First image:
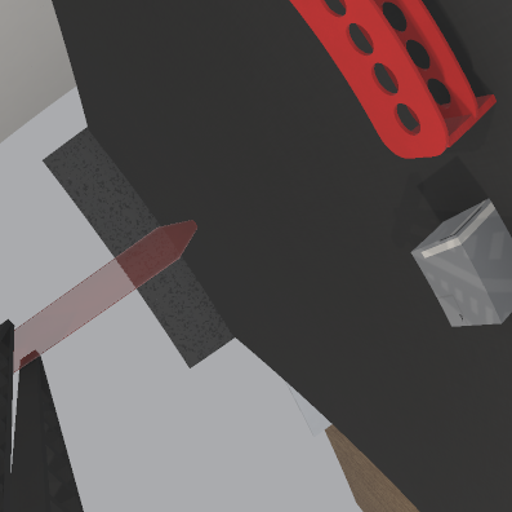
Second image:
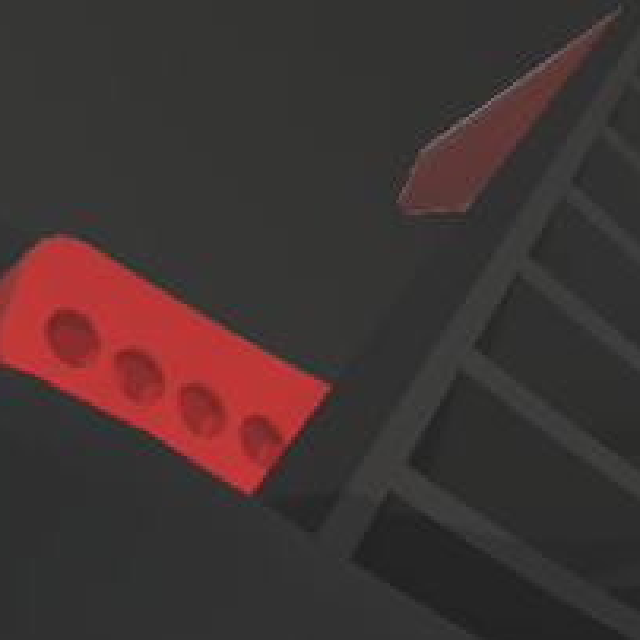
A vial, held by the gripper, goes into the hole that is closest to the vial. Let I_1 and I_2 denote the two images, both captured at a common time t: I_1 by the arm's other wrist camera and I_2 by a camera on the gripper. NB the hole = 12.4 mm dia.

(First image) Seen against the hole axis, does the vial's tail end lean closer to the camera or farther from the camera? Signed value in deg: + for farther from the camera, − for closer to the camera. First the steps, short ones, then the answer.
If it were straight, the vial would be seen about 80° from end-on
It's seen about 80° from end-on
Its tail end leans 80 - 80 = 0°
=> 0
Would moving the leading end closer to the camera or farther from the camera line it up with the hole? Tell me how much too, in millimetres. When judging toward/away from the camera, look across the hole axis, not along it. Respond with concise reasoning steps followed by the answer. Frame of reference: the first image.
The first image: leading end at (195, 223), hole at (384, 79)
The second image: leading end at (405, 205), hole at (138, 375)
Let g be the gap along the axis, d the offset away from the first image's camera, and s the offset downward in the first image
s ≈ 1.4 mm
In the first image it looks 66.7 mm out along the axis: 0.77 g + 0.64 d = 66.7
In the second image it looks 1.3 mm across the axis (down is positive): -0.68 d - 0.74 s = 1.3
Solving: g = 89.5 mm, d = -3.4 mm
=> farther, 3.4 mm
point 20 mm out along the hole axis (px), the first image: (350, 104)
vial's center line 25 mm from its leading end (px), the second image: (519, 127)
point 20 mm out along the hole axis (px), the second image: (185, 344)
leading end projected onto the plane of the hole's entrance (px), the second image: (131, 388)
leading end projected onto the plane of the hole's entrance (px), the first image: (391, 79)
